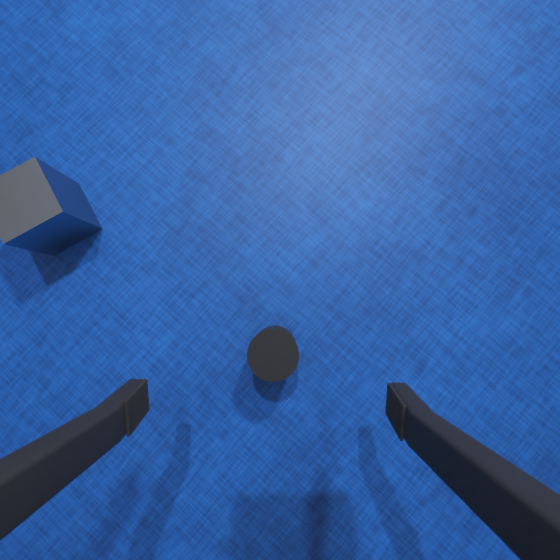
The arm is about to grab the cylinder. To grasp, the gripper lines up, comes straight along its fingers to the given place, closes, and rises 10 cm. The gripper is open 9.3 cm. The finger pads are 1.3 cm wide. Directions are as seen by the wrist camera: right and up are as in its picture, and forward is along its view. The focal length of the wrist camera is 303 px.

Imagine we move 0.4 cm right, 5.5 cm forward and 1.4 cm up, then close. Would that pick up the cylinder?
Yes.

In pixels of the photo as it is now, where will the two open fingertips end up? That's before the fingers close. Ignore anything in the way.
(197, 334) and (359, 336)

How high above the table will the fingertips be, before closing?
0.9 cm
